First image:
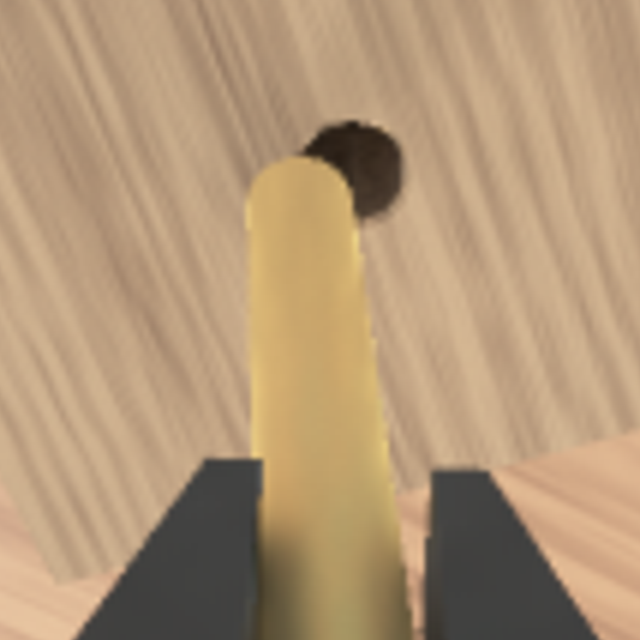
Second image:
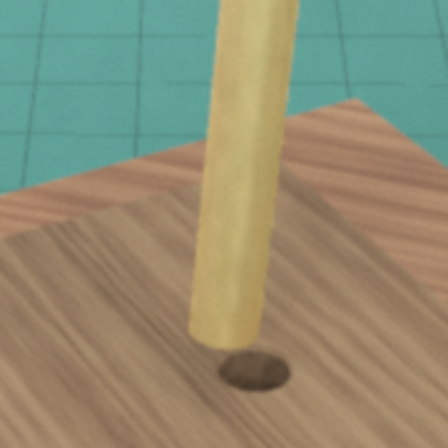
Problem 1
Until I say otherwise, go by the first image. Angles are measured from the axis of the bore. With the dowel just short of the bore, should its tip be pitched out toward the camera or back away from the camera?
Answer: Out toward the camera

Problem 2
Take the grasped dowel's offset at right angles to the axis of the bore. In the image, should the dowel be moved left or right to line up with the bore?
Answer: Right

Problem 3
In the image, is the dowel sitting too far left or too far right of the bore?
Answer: Left

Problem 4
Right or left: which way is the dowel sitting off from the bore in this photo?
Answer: left

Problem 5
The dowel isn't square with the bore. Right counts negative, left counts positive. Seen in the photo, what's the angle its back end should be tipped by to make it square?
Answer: 4°

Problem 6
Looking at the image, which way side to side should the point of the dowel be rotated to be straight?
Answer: Right

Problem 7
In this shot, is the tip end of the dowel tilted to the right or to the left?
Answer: It's tilted to the left.
